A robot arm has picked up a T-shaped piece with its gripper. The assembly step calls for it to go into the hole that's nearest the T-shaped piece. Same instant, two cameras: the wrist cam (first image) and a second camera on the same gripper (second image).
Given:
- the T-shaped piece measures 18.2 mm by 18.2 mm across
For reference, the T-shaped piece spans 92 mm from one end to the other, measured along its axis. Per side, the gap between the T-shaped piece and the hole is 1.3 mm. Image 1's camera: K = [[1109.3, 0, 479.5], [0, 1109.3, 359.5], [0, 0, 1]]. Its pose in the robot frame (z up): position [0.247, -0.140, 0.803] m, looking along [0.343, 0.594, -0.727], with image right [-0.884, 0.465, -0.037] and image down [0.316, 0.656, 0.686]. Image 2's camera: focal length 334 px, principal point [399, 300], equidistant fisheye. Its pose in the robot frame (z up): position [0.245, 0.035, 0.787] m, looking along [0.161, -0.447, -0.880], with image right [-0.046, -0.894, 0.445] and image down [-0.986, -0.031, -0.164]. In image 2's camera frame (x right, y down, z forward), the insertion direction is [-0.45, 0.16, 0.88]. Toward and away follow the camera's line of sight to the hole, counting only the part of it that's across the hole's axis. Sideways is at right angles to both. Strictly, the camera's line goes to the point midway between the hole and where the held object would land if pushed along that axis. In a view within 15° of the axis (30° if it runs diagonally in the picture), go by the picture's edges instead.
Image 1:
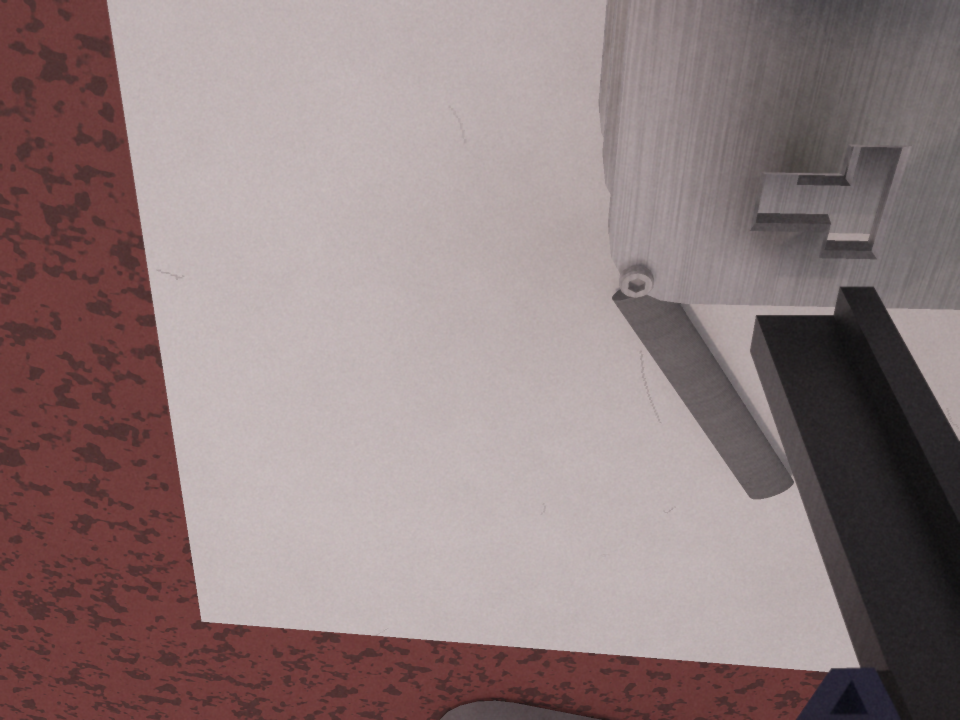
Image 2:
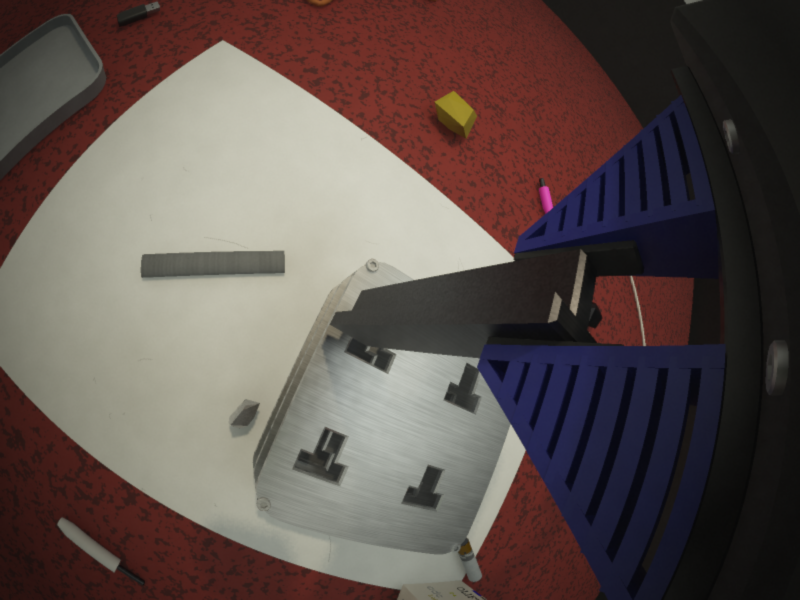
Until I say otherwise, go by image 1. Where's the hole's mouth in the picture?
[824, 203]
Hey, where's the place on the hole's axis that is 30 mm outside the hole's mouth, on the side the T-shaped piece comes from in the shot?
[863, 323]
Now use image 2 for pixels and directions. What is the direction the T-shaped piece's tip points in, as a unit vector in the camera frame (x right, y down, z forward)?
[-0.54, 0.06, 0.84]
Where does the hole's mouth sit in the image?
[376, 340]
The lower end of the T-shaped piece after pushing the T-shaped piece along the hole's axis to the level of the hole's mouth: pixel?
[347, 319]
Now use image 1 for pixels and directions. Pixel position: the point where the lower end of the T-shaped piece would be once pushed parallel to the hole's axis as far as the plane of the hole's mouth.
[792, 279]
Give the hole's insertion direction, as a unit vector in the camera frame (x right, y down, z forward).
[0.04, -0.69, 0.73]
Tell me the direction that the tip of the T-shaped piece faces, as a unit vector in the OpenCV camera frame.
[0.00, -0.58, 0.82]
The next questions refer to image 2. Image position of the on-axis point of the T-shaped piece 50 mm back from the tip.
[439, 310]
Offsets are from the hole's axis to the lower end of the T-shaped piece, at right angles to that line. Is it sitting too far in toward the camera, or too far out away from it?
Too far in toward the camera
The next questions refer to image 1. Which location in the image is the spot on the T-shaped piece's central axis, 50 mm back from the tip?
[899, 544]
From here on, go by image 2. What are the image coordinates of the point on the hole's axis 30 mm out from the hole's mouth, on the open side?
[408, 335]
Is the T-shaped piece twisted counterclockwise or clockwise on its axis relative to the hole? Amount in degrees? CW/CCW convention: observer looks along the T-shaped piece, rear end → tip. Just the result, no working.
0 degrees
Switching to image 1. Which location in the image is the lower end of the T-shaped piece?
[806, 330]
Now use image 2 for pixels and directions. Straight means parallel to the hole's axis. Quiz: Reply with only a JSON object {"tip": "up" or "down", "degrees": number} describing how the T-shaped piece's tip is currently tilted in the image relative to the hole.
{"tip": "up", "degrees": 7}
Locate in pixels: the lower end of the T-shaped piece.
[357, 315]
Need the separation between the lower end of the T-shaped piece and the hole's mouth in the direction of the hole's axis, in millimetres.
13.4 mm
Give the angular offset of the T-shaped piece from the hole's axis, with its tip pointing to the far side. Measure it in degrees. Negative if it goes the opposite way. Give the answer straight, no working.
-5
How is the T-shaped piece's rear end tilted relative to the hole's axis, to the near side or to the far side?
far side
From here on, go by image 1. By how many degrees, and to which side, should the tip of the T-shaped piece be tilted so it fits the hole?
5° to the right
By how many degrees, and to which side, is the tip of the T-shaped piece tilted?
5° to the left
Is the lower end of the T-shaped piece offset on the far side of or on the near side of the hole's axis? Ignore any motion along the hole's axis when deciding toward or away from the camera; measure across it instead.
far side
